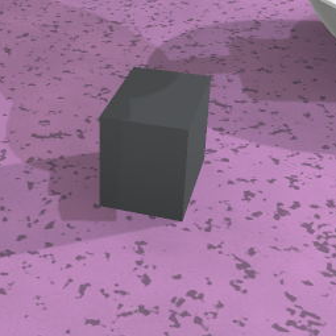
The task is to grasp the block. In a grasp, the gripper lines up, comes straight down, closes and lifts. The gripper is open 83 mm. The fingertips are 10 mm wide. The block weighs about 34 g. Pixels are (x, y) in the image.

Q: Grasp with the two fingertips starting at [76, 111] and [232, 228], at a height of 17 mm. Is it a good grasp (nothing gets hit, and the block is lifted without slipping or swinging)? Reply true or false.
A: false
